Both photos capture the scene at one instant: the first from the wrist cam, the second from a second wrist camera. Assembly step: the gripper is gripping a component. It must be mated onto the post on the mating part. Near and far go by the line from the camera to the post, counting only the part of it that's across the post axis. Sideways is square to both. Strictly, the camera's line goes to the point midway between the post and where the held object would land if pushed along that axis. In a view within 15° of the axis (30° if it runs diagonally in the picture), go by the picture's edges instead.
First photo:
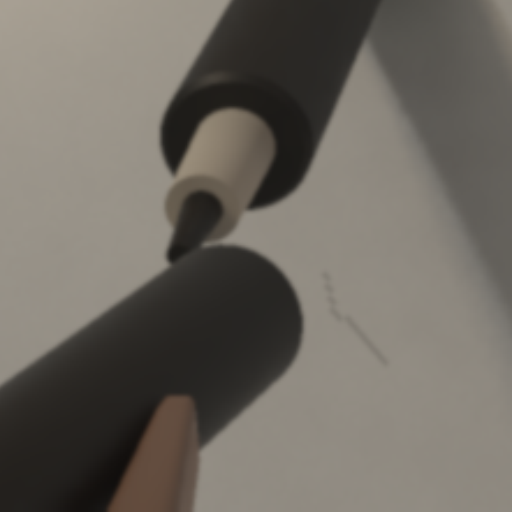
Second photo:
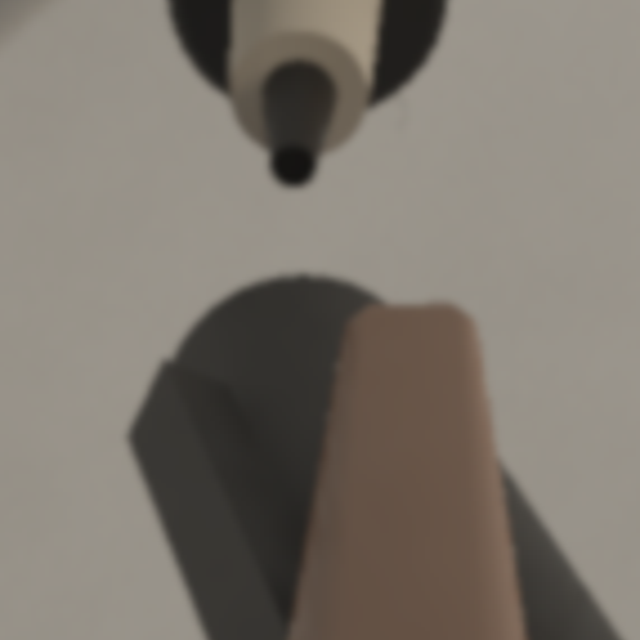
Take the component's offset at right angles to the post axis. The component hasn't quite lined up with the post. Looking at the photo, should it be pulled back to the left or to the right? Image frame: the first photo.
It should be pulled back to the left.

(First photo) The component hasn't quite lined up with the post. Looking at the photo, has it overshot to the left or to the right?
It has overshot to the right.

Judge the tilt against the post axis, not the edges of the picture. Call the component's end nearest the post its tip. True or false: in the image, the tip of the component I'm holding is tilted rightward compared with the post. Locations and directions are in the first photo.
True

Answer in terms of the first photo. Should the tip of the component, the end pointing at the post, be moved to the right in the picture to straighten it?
No

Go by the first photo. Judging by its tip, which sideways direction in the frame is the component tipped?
Right

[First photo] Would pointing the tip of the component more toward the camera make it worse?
No

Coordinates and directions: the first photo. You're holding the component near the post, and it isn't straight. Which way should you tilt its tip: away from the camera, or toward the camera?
toward

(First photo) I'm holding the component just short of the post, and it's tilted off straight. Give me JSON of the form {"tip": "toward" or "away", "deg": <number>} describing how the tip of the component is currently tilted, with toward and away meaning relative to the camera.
{"tip": "away", "deg": 5}

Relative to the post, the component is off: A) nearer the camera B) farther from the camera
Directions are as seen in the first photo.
A

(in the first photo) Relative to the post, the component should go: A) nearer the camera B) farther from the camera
B
